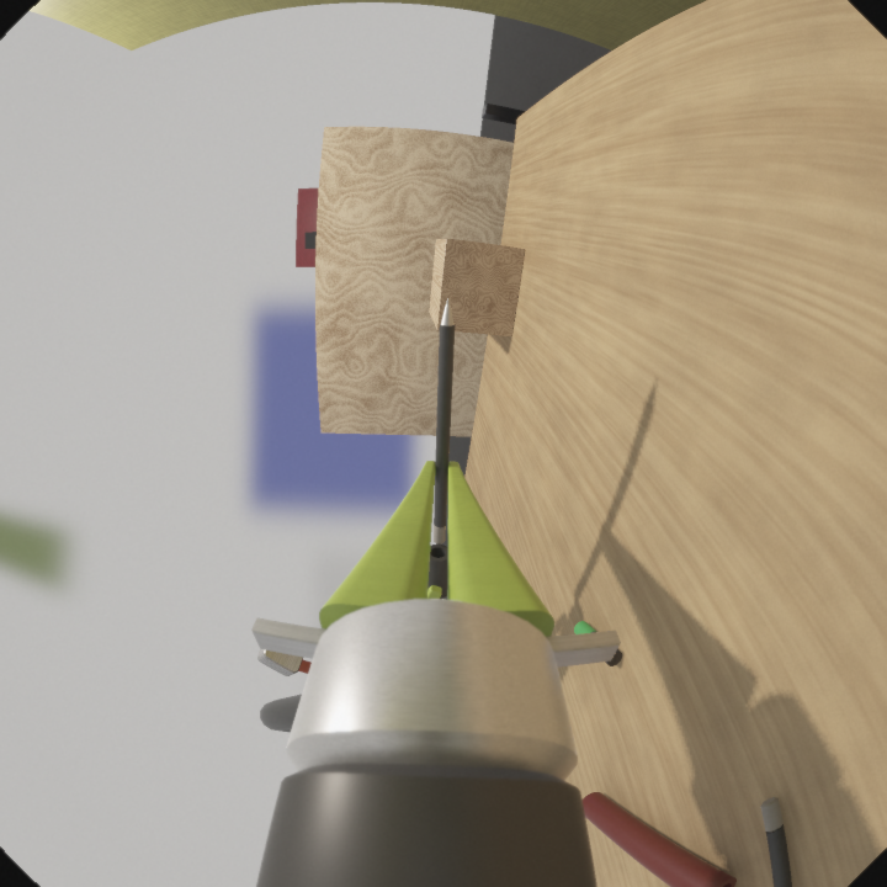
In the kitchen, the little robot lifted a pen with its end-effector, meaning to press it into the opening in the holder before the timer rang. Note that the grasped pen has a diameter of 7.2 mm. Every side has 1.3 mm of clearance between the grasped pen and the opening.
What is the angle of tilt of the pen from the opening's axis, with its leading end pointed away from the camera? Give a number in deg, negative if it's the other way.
3

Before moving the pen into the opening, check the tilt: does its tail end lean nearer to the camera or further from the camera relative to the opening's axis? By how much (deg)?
Nearer, 3°

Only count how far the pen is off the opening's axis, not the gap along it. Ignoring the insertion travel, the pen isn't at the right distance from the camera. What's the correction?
Bring it closer to the camera.

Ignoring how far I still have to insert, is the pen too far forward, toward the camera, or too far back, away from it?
It's too far back.

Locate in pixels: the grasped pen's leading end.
(439, 541)

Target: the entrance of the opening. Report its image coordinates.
(438, 552)

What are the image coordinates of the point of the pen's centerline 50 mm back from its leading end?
(441, 472)

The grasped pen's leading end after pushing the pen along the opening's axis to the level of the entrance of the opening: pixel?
(439, 543)

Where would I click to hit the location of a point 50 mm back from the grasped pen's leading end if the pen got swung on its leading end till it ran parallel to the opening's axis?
(441, 470)

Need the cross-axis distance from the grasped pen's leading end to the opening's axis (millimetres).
8 mm
